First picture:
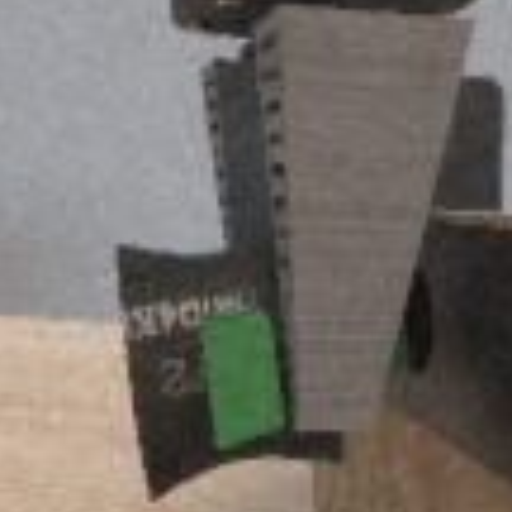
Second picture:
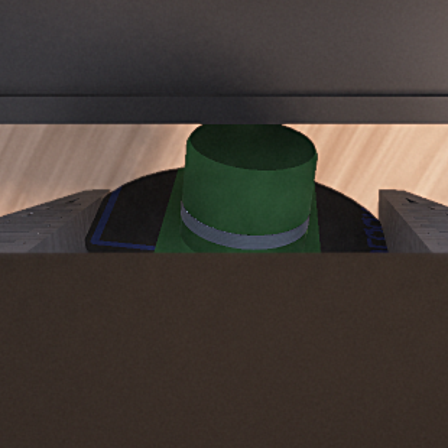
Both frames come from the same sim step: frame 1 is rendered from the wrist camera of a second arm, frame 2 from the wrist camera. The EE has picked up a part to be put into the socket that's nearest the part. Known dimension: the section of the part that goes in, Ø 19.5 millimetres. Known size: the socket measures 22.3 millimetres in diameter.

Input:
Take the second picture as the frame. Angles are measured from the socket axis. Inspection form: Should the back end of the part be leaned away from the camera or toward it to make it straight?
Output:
The back end should be leaned 10° toward the camera.
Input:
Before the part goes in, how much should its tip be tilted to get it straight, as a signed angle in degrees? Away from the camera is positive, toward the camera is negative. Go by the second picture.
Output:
+10°
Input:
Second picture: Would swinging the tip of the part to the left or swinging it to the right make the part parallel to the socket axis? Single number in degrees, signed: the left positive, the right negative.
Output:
6
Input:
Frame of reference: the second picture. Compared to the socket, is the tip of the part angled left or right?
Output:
Right.
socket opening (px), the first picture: (415, 320)
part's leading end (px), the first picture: (395, 326)
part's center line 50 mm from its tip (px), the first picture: (136, 370)
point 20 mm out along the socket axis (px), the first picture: (320, 320)
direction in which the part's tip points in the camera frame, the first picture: [0.98, -0.14, 0.14]
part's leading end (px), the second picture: (253, 142)
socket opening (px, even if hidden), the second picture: (190, 94)
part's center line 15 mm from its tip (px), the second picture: (243, 230)
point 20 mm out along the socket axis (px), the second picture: (194, 225)
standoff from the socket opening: 7.1 mm
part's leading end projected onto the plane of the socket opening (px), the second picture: (252, 94)
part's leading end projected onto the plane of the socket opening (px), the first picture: (430, 326)
